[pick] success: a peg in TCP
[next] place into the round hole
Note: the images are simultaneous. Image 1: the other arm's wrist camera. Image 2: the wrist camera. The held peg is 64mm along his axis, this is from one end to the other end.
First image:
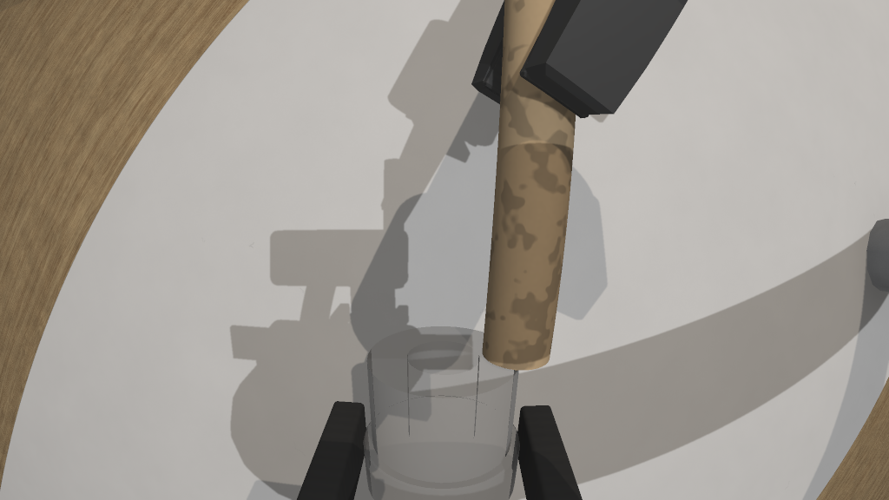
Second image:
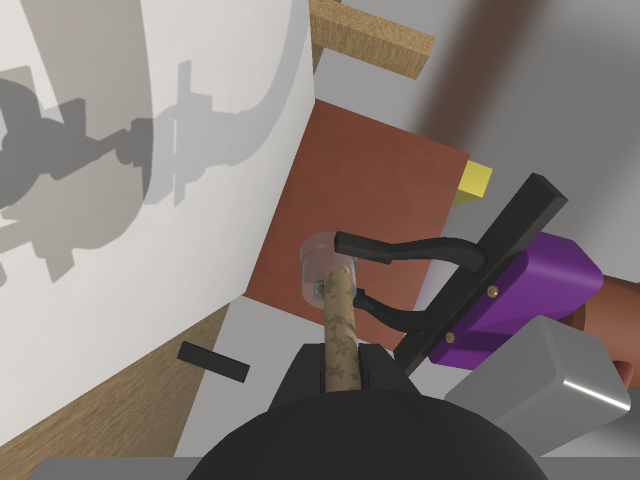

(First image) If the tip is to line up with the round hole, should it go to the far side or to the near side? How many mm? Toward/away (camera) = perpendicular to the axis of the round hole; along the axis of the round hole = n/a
Near side, 1.5 mm
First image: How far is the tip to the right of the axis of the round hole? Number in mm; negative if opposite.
10.7
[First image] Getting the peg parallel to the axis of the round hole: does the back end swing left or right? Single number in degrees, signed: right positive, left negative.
-2
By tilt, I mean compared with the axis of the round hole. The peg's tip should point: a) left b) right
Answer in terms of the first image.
b
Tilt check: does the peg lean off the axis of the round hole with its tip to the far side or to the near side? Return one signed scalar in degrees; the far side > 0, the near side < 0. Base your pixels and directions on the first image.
-1
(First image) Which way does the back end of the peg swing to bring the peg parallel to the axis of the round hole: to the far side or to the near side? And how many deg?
Near side, 1°
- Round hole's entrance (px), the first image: x=443, y=356
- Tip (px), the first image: x=516, y=353
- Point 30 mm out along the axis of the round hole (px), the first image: x=447, y=145
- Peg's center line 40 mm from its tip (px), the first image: x=539, y=72
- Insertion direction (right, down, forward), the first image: [-0.02, 0.97, 0.24]
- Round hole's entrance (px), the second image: x=329, y=291
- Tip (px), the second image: x=336, y=273
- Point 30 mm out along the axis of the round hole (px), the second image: x=330, y=358
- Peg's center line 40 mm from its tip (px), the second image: x=342, y=367
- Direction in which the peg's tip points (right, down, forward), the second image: [0.00, -0.61, 0.80]
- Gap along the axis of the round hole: 0.3 mm
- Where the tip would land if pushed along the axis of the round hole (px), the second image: x=336, y=273
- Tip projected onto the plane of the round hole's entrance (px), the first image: x=515, y=355
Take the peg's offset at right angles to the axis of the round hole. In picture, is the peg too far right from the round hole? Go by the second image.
Yes
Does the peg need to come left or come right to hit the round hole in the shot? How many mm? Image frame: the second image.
Left, 3.3 mm
